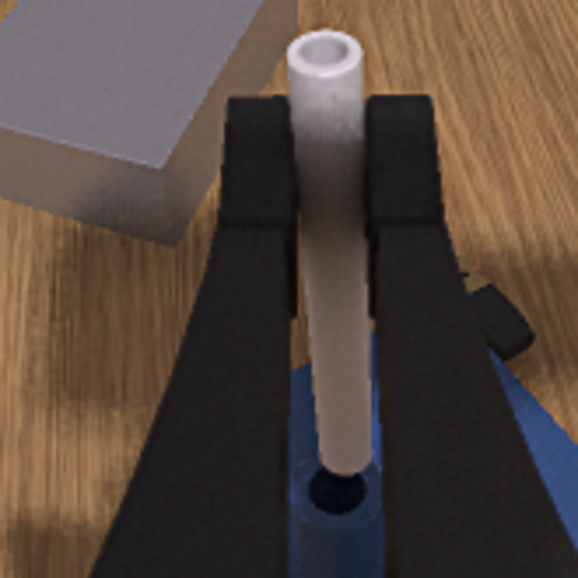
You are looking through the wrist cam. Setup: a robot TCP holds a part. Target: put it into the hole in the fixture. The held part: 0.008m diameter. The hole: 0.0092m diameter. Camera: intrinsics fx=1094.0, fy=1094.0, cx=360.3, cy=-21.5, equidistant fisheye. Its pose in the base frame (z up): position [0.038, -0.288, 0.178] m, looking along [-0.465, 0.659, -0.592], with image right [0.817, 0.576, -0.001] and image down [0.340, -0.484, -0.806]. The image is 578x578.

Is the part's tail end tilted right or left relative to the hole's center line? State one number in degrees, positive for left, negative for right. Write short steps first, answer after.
Bottom at [346, 453]
50 mm back along its center line: [333, 230]
If it were straight, that would be at [341, 249]
The difference has a component of 7.3 px left
At about 8.39 px/mm, that's 7.3 / 8.39 = 0.9 mm
Its tail end leans asin(0.9 / 50) = 1° that way, so its bottom points right
Answer: 1

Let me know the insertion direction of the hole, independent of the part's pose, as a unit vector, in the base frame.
[0.00, 0.00, -1.00]

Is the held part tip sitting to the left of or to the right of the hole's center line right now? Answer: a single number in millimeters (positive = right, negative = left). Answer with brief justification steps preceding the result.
Bottom at [346, 453], hole at [337, 488]
Gap along the axis ≈ 7.8 mm
Pushed straight in, it lands at [346, 476]
Its miss has a component of 9.9 px right
Scale that way ≈ 6.35 px/mm
Offset = 9.9 / 6.35 = 1.6 mm
Answer: 1.6

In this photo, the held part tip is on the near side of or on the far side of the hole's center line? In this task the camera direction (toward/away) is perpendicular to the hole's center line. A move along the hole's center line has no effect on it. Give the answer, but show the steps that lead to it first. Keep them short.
Bottom at [346, 453], hole at [337, 488]
Gap along the axis ≈ 7.8 mm
Pushed straight in, it lands at [346, 476]
Its miss has a component of 12.0 px to the far side
Scale that way ≈ 5.44 px/mm
Offset = 12.0 / 5.44 = 2.2 mm
Answer: far side

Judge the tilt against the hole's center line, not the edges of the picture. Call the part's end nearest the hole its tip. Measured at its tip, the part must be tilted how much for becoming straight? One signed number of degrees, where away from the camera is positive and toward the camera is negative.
+4°

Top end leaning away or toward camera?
away

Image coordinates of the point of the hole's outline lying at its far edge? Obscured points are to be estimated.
[336, 463]

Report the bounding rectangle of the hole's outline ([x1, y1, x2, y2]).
[308, 463, 366, 513]

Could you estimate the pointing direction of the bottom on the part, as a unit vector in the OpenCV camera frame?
[0.02, 0.84, 0.54]
